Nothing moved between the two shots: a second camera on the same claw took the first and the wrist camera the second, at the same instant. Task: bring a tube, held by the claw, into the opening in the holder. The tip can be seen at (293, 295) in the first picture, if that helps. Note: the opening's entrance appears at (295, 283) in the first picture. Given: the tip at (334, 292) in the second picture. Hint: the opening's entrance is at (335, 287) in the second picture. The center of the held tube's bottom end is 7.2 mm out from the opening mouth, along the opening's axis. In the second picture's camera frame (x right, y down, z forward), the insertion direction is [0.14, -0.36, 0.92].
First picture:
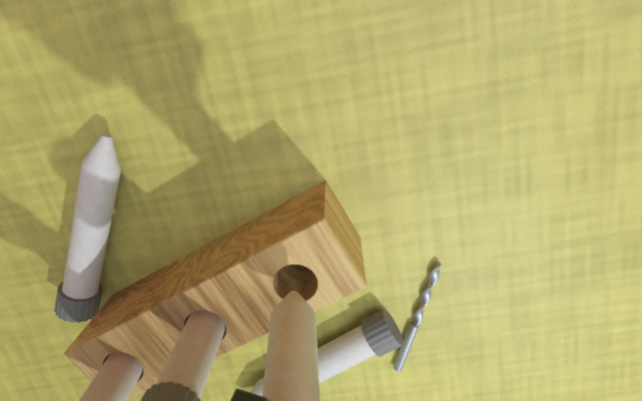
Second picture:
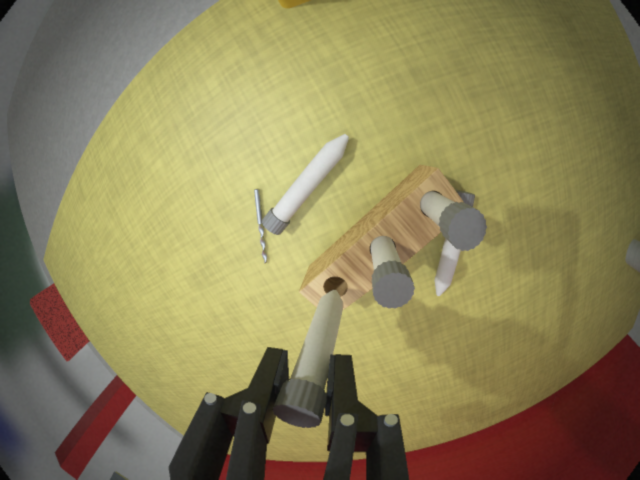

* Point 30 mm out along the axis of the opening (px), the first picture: (288, 333)
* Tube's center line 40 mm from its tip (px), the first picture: (291, 374)
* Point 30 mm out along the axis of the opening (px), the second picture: (331, 312)
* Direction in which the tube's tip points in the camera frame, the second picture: [0.21, -0.36, 0.91]
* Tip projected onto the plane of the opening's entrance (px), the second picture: (335, 286)
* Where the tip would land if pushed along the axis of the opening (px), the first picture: (295, 284)

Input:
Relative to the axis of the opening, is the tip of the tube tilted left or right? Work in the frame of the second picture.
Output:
Right

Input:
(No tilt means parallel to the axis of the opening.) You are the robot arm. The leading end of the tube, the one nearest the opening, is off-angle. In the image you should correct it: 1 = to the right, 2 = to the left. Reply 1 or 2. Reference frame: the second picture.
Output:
2

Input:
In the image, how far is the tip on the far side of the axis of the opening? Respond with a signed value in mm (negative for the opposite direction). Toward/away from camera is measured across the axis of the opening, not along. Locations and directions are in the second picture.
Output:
0

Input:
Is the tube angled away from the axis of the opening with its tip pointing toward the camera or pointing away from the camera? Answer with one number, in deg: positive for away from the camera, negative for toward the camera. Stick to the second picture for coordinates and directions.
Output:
-1
